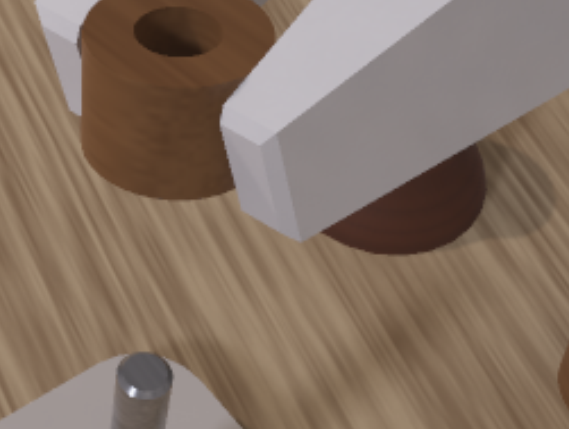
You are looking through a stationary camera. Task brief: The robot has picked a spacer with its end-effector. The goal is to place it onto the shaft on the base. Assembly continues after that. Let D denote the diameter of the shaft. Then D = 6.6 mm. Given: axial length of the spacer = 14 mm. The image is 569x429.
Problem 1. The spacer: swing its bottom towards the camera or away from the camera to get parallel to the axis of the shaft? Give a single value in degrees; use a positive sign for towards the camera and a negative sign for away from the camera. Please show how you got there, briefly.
If it were straight, the spacer would be seen about 39° from end-on
It's seen about 53° from end-on
Its rear end leans 53 - 39 = 14° away from the camera, so its bottom points towards the camera
=> -14

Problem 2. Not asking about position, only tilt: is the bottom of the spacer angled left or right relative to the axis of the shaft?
right

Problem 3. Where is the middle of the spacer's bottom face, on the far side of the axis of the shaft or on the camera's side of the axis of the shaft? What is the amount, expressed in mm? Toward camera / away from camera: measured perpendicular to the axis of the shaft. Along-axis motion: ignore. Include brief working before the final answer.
Bottom at (173, 144), shaft at (145, 372)
Gap along the axis ≈ 43.1 mm
Pushed straight on, it lands at (142, 375)
Its miss has a component of 4.0 px towards the camera
Scale that way ≈ 7.27 px/mm
Offset = 4.0 / 7.27 = 0.6 mm
=> 0.6 mm to the camera's side
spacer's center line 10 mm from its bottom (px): (177, 63)
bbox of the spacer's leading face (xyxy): [80, 89, 266, 202]
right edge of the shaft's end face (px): (167, 375)
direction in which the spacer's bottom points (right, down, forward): [0.04, 0.84, 0.54]
